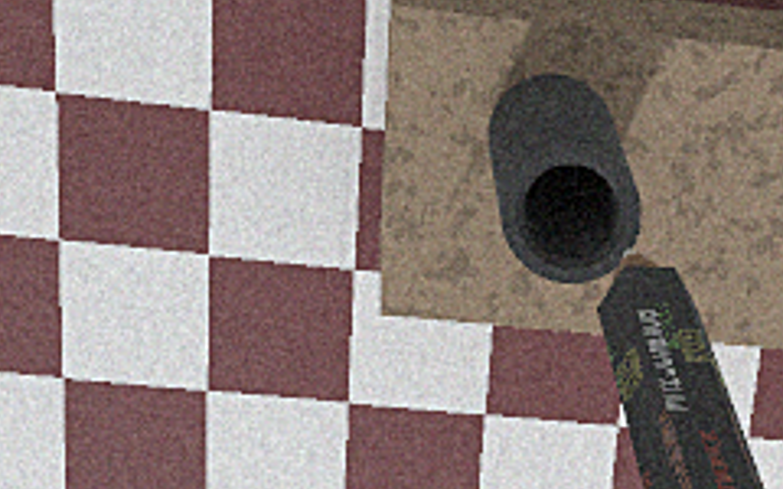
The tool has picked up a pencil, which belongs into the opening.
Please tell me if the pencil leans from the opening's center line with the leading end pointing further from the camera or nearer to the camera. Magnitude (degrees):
0 deg
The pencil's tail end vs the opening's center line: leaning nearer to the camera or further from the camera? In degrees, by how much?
0 deg
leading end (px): [629, 253]
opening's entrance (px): [571, 214]
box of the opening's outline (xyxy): [523, 166, 619, 261]
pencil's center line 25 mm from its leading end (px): [654, 331]
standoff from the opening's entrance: 16 mm
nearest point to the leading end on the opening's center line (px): [582, 256]
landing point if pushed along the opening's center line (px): [616, 211]
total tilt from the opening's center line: 0 deg
